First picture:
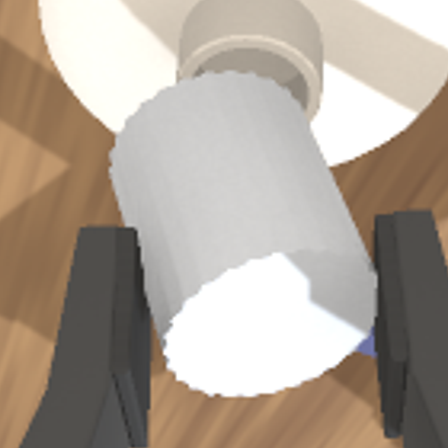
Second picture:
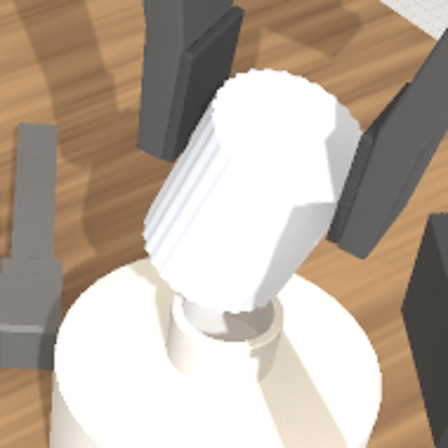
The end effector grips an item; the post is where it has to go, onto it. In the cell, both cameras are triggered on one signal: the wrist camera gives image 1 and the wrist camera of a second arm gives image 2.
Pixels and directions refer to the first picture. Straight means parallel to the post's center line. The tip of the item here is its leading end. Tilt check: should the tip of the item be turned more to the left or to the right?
right
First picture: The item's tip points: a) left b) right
a
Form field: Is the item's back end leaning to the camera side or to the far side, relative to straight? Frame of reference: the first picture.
The back end leans 2° to the camera side.
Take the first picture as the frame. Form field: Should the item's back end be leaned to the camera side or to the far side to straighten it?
The back end should be leaned 2° to the far side.
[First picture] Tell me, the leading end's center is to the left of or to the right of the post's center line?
Left
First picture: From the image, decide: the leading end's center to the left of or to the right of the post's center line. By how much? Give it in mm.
Left, 4.6 mm
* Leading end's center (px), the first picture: (209,152)
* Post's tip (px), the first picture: (248,95)
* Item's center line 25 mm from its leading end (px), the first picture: (264,299)
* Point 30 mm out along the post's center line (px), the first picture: (240,269)
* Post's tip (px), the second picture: (228,308)
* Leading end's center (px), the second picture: (215,248)
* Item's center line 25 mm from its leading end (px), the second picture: (279,153)
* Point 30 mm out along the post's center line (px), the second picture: (255,172)
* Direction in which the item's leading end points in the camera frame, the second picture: [-0.28, 0.50, 0.82]
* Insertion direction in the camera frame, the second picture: [-0.04, 0.67, 0.75]
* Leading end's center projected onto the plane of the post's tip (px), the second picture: (206,295)
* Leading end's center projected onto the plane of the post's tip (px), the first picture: (213,92)
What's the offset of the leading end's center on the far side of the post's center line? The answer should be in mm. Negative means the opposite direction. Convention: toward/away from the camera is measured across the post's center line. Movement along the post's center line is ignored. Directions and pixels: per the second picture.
2.2
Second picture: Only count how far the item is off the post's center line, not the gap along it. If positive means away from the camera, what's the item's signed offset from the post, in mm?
+2.2 mm
